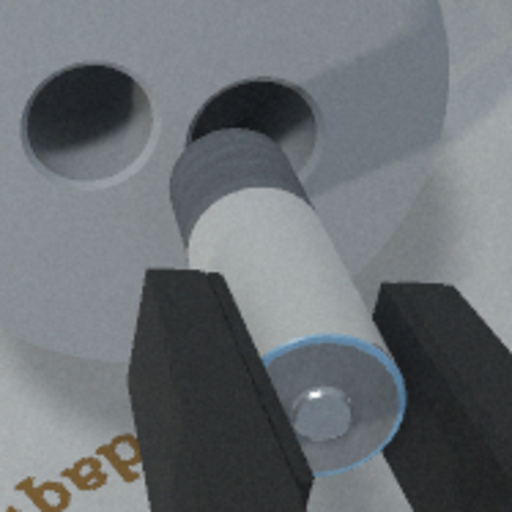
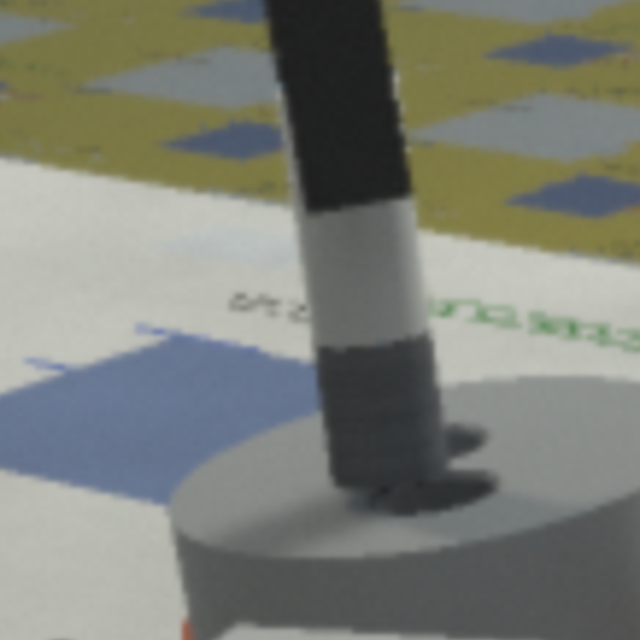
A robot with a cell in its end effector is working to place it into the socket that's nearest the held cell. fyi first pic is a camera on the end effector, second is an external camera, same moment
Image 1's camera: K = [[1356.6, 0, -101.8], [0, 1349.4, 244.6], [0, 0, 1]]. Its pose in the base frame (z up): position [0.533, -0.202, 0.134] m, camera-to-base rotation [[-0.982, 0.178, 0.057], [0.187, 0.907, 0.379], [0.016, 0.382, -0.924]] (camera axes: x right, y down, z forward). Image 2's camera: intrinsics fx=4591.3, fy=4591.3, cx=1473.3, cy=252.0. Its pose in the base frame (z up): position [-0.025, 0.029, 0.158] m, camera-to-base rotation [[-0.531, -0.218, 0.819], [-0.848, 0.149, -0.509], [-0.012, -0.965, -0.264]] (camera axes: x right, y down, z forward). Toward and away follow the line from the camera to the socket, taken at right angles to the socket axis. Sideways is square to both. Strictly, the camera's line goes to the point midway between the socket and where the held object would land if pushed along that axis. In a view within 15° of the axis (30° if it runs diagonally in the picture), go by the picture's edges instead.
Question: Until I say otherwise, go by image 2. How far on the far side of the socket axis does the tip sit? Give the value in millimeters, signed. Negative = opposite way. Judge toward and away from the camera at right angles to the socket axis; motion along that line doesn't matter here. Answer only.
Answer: 2.4
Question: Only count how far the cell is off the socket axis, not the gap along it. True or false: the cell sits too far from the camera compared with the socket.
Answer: True
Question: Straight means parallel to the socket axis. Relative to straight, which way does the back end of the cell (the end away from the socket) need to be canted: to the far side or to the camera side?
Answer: Camera side
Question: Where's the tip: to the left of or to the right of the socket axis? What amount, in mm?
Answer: 4.7 mm left
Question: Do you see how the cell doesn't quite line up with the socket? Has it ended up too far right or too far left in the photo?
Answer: It's ended up too far left.
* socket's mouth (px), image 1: (255, 142)
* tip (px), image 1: (230, 183)
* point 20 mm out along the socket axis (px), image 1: (301, 217)
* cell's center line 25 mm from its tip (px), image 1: (267, 278)
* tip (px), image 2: (391, 477)
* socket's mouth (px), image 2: (434, 492)
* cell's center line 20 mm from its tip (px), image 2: (369, 319)
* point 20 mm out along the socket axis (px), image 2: (407, 337)
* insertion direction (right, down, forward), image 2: [0.10, 0.95, 0.28]
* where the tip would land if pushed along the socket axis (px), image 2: (394, 493)
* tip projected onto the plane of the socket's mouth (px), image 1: (226, 176)
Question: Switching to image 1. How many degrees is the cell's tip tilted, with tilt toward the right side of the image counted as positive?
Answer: 2°
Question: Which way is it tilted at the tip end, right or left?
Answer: right
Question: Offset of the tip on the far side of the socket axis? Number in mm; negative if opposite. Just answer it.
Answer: 2.2
